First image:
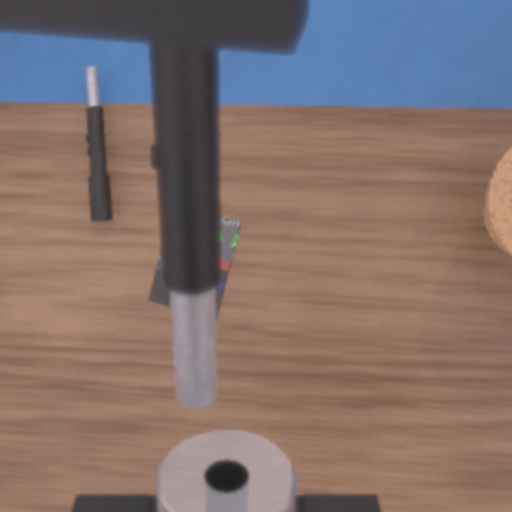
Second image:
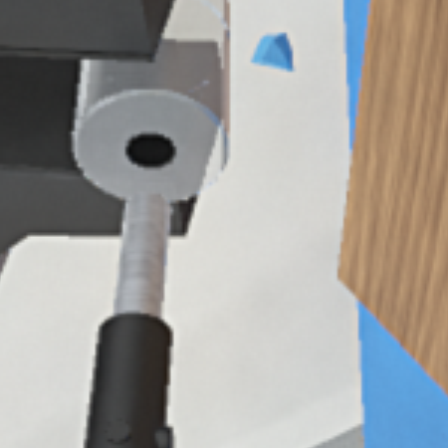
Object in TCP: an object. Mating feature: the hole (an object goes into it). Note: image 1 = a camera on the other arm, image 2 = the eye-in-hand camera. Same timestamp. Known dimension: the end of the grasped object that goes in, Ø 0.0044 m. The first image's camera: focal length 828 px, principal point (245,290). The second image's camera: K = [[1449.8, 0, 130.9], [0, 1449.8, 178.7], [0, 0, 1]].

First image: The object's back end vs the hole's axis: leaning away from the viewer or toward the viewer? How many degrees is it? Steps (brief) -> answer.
If it were straight, the object would be seen about 49° from end-on
It's seen about 48° from end-on
Its back end leans 49 - 48 = 1° toward the viewer, so its tip points away from the viewer
Answer: 1° toward

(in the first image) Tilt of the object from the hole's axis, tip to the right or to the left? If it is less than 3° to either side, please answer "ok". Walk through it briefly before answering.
Tip at (196,395)
30 mm back along its center line: (187,139)
If it were straight, that would be at (189,136)
The difference has a component of 1.5 px to the left
At about 11.4 px/mm, that's 1.5 / 11.4 = 0.1 mm
Its back end leans asin(0.1 / 30) = 0° that way
Answer: ok

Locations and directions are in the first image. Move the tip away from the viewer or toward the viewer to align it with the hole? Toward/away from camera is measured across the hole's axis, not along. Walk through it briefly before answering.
The first image: tip at (196,395), hole at (226,475)
The second image: tip at (148,207), hole at (150,150)
Let g be the gap along the axis, d the offset away from the first image's camera, and s the offset to the right in the first image
s ≈ -3.2 mm
In the first image it looks 8.5 mm out along the axis: 0.69 g + 0.72 d + 0.02 s = 8.5
In the second image it looks 0.1 mm across the axis (right is positive): 0.97 d + 0.23 s = 0.1
Solving: g = 11.5 mm, d = 0.9 mm
Answer: Toward

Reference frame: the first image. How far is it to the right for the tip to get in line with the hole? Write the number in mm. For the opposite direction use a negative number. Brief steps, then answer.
Tip at (196,395), hole at (226,475)
Gap along the axis ≈ 11.5 mm
Pushed straight in, it lands at (198,470)
Its miss has a component of 27.8 px to the left
Scale that way ≈ 8.66 px/mm
Offset = 27.8 / 8.66 = 3.2 mm
Answer: 3.2
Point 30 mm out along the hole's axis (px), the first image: (226,252)
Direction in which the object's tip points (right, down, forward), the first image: [-0.01, 0.82, 0.57]
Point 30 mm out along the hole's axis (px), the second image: (135,383)
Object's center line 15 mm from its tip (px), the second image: (136,328)
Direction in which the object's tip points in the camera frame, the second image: [0.08, -0.70, 0.71]
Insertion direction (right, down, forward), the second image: [0.06, -0.70, 0.72]
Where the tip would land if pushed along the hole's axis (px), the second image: (153,127)
